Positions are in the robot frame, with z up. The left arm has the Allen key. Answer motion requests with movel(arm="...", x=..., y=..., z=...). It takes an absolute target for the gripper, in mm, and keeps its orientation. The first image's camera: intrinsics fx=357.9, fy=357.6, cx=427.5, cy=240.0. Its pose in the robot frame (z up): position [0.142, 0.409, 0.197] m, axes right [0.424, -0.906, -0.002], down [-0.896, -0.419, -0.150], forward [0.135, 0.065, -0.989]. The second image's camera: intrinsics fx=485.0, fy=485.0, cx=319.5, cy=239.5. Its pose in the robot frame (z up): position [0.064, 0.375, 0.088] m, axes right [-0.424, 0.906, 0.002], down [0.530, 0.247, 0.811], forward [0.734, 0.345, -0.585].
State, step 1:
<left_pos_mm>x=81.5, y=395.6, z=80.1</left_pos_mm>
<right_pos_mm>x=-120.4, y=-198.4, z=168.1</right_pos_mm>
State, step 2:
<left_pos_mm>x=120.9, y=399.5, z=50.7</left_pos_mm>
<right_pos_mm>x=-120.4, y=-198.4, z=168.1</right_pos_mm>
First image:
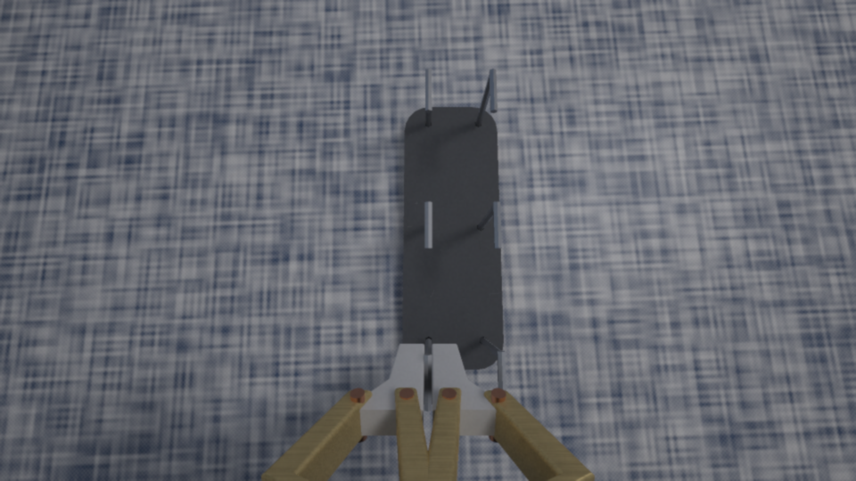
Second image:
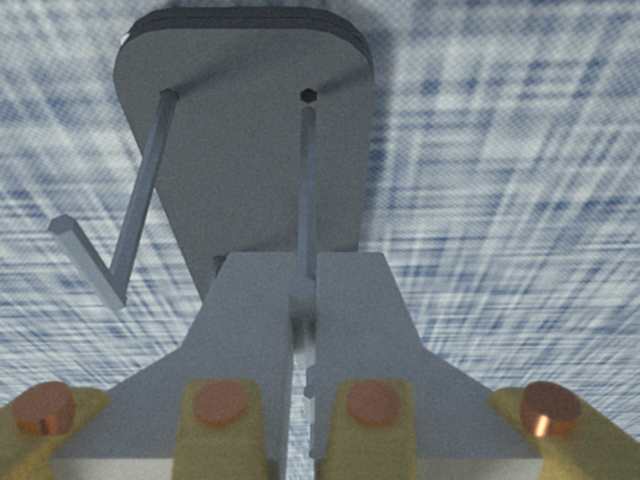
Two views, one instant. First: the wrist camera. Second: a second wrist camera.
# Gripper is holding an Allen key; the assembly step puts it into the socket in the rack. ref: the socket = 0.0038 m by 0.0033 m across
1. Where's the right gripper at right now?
x=-120.4, y=-198.4, z=168.1
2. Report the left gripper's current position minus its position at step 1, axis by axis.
x=39.4, y=3.9, z=-29.4
